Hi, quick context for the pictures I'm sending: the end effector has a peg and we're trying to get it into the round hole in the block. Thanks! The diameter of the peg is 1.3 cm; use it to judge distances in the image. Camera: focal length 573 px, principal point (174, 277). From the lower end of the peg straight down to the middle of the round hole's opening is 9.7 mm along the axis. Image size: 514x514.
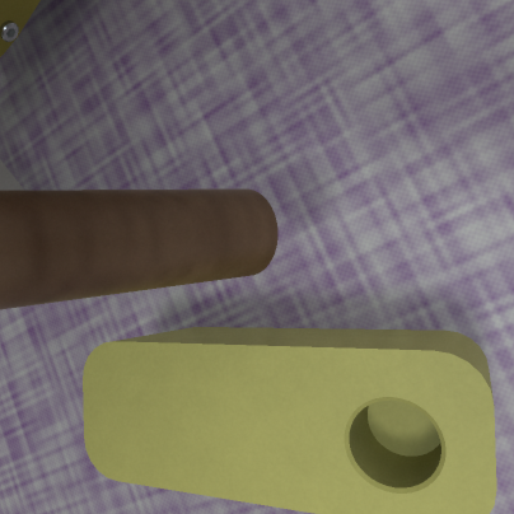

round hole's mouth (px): (393, 445)
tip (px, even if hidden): (253, 232)
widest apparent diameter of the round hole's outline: 97 px
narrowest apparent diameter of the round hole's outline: 83 px
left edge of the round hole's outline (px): (348, 439)
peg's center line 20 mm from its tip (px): (146, 239)
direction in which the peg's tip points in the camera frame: [0.79, -0.10, 0.61]
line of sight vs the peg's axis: 44°
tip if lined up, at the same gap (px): (384, 463)
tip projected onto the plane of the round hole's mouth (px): (273, 236)

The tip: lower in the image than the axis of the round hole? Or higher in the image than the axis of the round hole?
higher

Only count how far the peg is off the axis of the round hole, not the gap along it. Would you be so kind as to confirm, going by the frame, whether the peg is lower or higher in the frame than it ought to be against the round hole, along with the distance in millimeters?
Higher, 32 mm

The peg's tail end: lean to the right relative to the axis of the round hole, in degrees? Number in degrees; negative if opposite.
-25

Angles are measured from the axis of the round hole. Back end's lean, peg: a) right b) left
b

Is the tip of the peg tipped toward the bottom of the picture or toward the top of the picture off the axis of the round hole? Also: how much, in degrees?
6° up

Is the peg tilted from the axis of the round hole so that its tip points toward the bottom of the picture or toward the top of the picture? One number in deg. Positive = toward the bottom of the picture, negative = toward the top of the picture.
-6
